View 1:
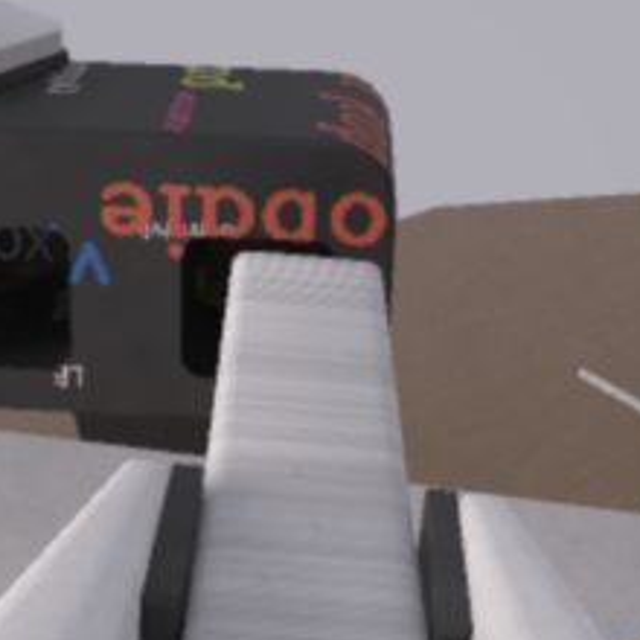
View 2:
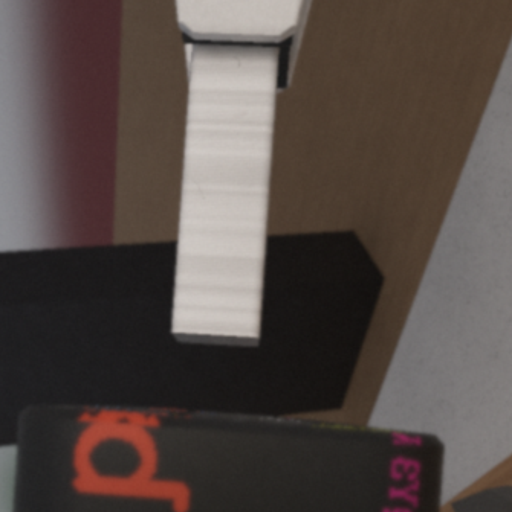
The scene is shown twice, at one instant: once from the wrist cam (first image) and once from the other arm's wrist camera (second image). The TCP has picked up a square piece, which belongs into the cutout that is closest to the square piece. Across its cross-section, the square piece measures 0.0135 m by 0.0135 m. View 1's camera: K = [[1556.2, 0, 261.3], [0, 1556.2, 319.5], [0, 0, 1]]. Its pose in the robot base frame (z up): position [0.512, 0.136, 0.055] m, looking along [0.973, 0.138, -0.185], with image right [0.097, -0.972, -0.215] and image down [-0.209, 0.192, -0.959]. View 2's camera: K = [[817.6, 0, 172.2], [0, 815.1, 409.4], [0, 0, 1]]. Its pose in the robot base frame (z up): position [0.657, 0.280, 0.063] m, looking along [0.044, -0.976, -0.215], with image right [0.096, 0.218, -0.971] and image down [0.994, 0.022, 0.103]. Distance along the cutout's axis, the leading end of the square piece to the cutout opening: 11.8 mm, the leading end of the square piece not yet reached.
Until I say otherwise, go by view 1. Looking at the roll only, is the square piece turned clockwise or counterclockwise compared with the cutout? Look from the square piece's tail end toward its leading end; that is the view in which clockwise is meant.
Clockwise

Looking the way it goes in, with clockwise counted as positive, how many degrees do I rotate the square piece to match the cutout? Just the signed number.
-3

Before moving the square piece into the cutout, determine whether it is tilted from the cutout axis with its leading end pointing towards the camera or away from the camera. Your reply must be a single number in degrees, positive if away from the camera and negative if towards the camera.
0

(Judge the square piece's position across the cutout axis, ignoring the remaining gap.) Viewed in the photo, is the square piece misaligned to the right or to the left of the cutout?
Right

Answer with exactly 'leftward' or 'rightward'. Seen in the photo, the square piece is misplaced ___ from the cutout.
rightward

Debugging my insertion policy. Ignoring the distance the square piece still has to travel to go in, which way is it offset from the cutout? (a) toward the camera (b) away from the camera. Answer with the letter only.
a

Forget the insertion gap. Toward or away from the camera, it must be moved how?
Away from the camera

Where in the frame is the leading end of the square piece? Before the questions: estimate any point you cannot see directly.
x=302, y=326

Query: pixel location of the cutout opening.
x=256, y=310

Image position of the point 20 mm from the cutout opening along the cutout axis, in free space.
x=242, y=393

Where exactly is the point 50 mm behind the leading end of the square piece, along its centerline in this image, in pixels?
x=299, y=625

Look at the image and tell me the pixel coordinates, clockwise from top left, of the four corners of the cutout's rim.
x=181, y=234, x=337, y=241, x=330, y=384, x=179, y=377

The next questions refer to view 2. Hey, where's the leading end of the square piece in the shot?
x=216, y=339

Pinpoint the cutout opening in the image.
x=232, y=413

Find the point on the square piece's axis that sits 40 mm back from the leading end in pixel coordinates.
x=233, y=95

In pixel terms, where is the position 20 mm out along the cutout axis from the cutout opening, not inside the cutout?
x=242, y=286

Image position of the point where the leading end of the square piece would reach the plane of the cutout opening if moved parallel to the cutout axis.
x=211, y=412

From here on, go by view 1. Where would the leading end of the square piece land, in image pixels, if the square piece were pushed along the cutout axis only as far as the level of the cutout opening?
x=306, y=281

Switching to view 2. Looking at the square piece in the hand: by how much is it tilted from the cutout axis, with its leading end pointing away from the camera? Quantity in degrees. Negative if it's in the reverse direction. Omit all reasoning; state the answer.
-2

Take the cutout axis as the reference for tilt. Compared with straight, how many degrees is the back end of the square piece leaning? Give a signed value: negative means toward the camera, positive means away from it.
+2°

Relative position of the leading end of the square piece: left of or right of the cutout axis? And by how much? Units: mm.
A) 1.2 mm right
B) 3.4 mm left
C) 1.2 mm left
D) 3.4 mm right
B

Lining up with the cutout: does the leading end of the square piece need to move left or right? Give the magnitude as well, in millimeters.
Right, 3.4 mm
